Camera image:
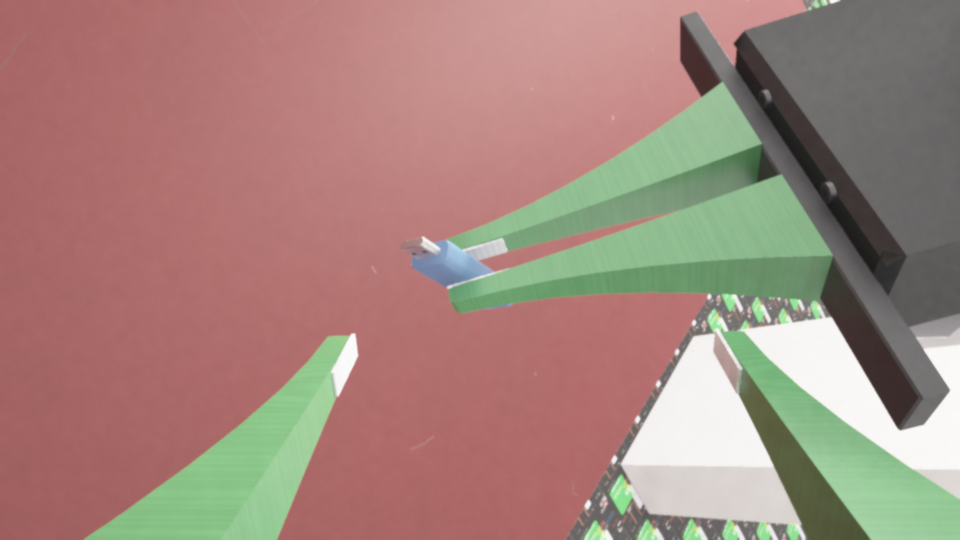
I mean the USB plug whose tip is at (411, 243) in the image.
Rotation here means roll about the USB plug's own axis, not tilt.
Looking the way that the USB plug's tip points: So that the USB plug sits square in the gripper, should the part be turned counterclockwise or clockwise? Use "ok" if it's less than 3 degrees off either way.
clockwise

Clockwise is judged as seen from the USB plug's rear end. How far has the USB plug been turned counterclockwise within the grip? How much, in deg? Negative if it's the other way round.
22.8

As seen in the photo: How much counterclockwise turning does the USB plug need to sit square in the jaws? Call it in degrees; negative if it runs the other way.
22.8

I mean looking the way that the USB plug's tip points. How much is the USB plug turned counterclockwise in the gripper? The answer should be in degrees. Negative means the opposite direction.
22.8
